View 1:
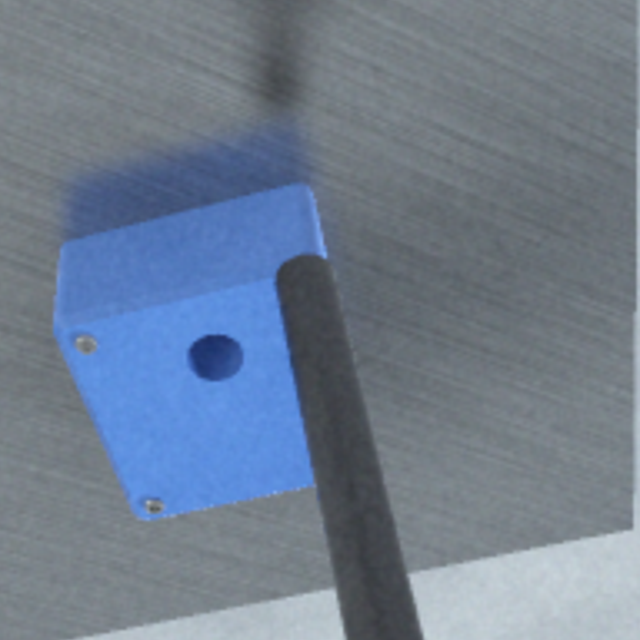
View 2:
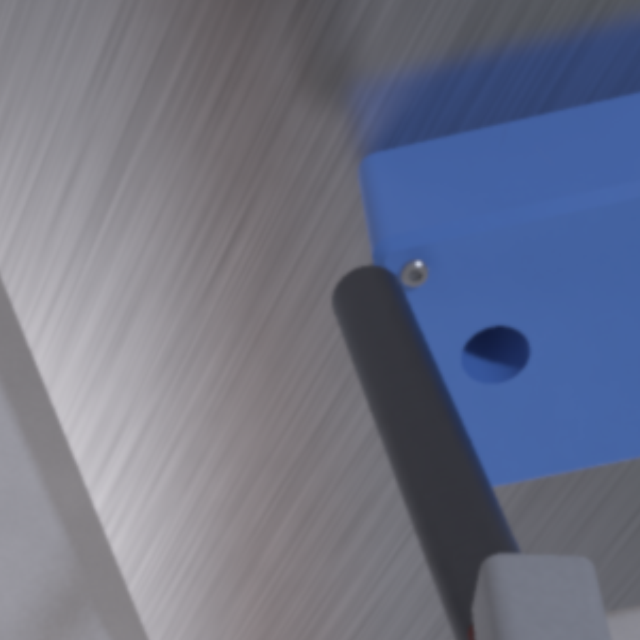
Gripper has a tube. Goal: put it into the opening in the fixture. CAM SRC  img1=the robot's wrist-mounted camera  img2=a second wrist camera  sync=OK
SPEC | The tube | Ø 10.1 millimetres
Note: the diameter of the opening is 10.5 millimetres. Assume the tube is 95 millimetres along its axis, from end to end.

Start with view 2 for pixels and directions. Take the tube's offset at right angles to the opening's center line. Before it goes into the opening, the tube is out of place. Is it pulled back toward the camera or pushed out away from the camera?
Pulled back
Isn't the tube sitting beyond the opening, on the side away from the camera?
No
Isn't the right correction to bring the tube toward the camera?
No
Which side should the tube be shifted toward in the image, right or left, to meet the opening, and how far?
Right, 16.2 mm
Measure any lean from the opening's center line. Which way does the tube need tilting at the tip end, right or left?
Right
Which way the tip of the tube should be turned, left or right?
It should be turned to the right.
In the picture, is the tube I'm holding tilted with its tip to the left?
Yes
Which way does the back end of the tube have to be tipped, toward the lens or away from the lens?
Away from the lens
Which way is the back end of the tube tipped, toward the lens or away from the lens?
Toward the lens
